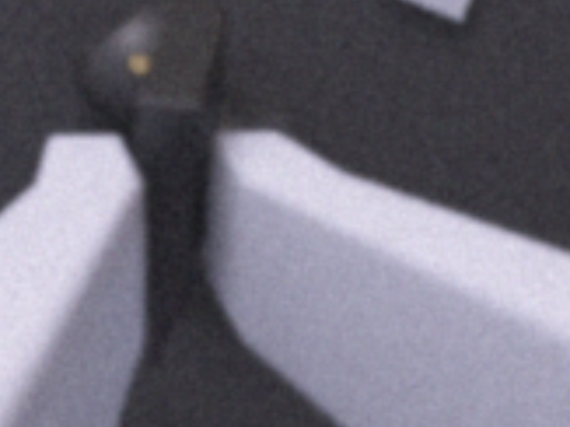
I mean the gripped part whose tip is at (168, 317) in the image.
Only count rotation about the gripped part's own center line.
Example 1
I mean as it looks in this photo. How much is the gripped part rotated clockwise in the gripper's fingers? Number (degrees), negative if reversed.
16.5
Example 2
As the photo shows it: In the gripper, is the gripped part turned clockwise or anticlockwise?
Clockwise
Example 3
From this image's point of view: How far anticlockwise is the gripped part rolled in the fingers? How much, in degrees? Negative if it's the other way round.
-16.5
